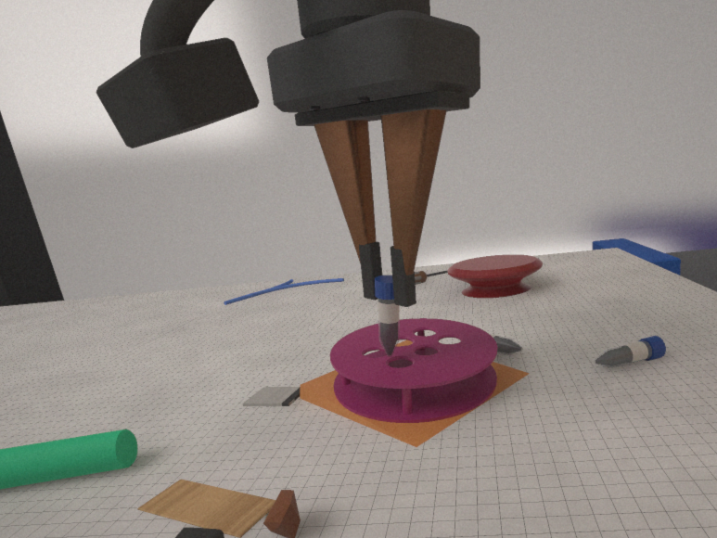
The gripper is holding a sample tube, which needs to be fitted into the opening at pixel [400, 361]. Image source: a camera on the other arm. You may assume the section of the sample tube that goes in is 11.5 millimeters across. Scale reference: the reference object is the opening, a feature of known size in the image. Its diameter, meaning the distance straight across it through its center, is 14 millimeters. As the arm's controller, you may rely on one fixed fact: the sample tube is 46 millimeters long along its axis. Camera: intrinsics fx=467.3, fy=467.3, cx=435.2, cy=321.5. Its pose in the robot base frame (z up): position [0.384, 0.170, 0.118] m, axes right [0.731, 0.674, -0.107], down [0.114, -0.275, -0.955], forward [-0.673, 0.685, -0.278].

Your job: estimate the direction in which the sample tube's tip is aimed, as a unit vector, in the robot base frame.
[-0.17, 0.00, -0.98]
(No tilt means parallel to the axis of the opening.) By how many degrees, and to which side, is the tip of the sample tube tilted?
3° to the left
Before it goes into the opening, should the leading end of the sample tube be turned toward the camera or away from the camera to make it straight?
toward
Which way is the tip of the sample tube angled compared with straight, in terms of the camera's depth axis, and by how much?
Away from the camera, 3°
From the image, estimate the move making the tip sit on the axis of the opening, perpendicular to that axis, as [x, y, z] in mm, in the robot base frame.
[7.7, 0.9, -0.8]
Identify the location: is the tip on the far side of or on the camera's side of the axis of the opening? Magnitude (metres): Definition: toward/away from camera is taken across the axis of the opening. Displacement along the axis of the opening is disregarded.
0.0052 m to the far side
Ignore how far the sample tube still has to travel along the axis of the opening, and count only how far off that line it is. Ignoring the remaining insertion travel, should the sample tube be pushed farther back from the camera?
No.
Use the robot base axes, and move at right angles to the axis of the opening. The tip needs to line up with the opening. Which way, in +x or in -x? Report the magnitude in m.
0.0077 m +x
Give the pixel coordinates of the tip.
(389, 355)
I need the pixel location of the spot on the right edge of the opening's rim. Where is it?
(412, 360)
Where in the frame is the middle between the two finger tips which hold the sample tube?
(389, 300)
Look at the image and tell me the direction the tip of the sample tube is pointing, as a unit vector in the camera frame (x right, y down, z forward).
[-0.02, 0.92, 0.39]
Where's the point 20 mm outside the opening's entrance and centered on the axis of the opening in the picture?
(398, 328)
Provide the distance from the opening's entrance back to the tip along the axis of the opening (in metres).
0.0018
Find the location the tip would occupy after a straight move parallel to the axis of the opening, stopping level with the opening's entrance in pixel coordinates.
(389, 358)
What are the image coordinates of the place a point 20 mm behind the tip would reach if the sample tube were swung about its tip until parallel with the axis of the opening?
(387, 322)
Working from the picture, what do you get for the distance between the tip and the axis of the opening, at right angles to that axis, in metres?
0.0078
